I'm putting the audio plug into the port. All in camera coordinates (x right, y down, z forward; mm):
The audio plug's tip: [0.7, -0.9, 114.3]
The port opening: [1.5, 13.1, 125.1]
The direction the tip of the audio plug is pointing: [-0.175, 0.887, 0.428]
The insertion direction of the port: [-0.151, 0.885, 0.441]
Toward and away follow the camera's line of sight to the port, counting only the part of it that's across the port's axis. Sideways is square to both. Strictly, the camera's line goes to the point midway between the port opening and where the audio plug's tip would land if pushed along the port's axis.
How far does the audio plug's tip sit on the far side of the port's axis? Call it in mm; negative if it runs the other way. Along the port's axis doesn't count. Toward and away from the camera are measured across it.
-3.7
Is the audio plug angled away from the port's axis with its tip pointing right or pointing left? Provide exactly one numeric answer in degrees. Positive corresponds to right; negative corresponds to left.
-1
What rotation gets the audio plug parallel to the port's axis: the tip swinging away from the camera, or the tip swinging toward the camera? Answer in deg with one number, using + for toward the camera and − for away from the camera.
-1
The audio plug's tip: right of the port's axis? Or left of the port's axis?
left
